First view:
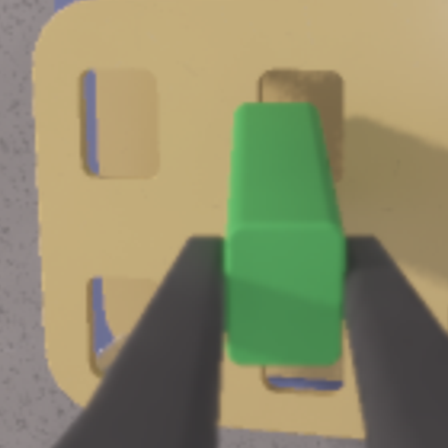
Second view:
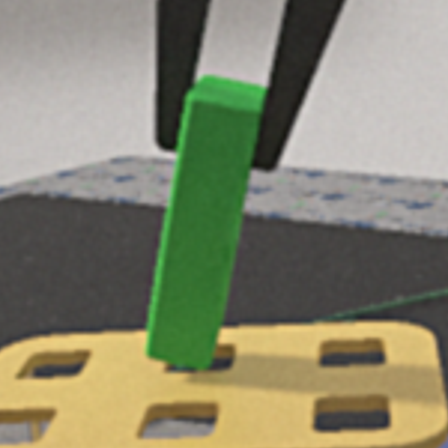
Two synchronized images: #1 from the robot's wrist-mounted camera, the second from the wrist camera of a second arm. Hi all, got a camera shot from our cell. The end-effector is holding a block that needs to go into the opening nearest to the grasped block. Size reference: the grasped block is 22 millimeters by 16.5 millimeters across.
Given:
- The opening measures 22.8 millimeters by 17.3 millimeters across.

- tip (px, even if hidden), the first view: (276, 156)
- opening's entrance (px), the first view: (300, 127)
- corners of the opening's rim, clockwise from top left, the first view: (257, 69), (344, 69), (344, 186), (258, 183)
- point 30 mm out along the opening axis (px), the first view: (263, 148)
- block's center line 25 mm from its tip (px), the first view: (278, 199)
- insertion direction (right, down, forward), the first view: [0.25, -0.17, 0.95]
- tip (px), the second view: (182, 345)
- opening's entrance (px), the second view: (201, 358)
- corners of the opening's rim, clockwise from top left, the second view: (173, 345), (239, 343), (231, 371), (161, 373)
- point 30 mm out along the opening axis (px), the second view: (192, 241)
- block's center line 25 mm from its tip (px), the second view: (198, 254)
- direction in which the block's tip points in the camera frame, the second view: [-0.25, 0.85, 0.47]
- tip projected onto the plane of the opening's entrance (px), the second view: (183, 365)
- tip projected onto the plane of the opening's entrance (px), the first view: (282, 153)
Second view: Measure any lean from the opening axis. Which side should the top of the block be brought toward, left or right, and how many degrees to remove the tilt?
Left, 13°
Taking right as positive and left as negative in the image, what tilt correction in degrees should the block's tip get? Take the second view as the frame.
13°
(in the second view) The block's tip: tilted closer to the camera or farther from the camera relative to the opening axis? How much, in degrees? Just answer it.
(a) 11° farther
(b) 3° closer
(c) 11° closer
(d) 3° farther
a
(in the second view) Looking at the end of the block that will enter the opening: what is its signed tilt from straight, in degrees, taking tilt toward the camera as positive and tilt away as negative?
-11°
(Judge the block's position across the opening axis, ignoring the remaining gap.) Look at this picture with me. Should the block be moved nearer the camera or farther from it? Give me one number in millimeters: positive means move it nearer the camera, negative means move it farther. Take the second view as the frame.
-4.5 mm
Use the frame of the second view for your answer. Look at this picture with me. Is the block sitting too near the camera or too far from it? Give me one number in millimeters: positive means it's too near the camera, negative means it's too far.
+4.5 mm
